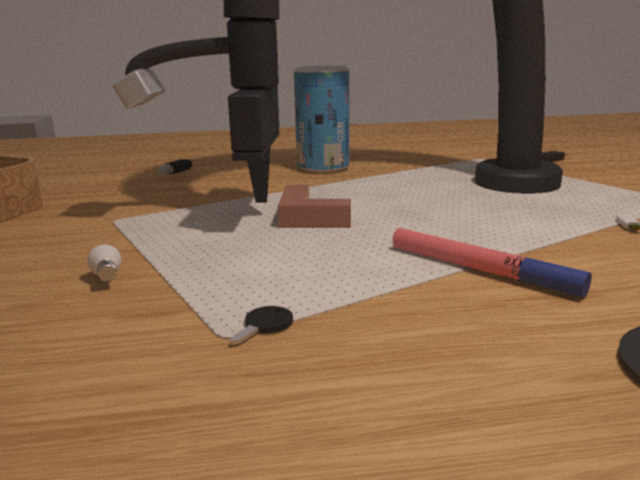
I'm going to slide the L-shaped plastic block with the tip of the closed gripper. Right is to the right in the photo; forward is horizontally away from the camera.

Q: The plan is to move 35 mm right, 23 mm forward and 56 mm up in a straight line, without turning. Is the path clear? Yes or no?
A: Yes
